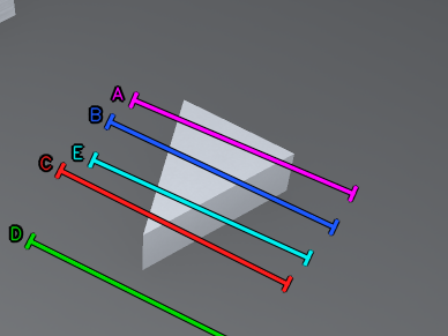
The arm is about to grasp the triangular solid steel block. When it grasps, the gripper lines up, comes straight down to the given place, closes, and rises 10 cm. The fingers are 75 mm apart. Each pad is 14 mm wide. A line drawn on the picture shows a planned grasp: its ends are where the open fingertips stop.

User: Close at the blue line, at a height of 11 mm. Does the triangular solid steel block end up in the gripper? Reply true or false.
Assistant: true
